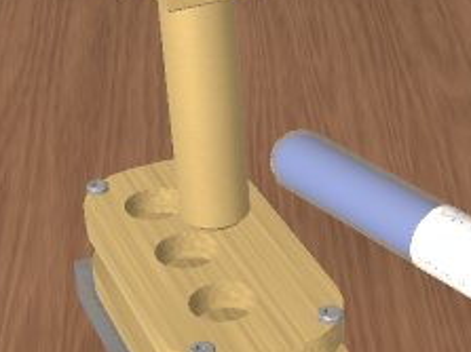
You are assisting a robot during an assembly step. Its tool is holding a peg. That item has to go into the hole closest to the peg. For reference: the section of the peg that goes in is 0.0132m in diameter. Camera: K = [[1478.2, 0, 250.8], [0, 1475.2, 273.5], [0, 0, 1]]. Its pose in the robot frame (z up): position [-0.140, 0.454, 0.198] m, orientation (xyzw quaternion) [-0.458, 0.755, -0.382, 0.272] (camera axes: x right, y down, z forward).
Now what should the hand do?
It's lined up and straight, so guide it straight in.

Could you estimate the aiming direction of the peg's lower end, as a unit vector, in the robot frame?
[0.00, 0.00, -1.00]

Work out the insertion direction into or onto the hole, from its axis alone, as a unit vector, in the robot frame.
[0.00, 0.00, -1.00]
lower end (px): (215, 215)
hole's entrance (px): (223, 301)
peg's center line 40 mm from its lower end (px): (198, 19)
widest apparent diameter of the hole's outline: 70 px
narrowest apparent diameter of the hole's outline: 40 px
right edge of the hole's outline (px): (257, 298)
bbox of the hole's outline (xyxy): [188, 281, 257, 321]
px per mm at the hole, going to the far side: 2.9
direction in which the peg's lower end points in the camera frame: [0.06, 0.83, 0.56]
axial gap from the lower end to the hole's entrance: 19.9 mm
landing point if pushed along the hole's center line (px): (222, 301)
